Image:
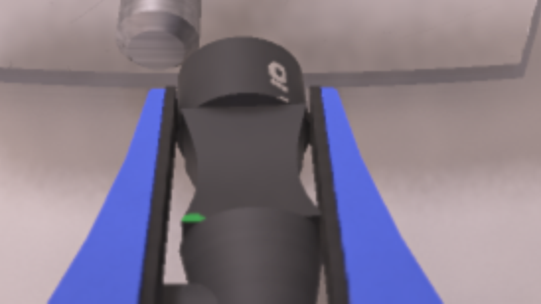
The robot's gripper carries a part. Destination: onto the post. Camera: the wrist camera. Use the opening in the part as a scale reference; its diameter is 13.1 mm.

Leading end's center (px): [240, 81]
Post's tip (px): [156, 50]
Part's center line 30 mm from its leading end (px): [251, 245]
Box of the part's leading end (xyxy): [177, 35, 302, 123]
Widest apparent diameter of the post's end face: 58 px
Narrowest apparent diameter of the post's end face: 39 px
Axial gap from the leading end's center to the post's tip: 0.13 cm
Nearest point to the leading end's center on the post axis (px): [155, 57]
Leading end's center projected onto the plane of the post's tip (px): [240, 75]
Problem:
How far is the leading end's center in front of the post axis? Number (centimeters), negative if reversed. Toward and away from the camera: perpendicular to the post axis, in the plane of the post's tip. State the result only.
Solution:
-0.44
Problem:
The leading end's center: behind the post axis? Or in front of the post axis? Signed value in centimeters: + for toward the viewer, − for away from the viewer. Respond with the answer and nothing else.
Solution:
-0.44
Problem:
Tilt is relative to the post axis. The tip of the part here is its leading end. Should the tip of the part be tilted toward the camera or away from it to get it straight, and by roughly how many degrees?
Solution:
Toward the camera, 4.3°
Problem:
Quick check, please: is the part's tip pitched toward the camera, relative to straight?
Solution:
No
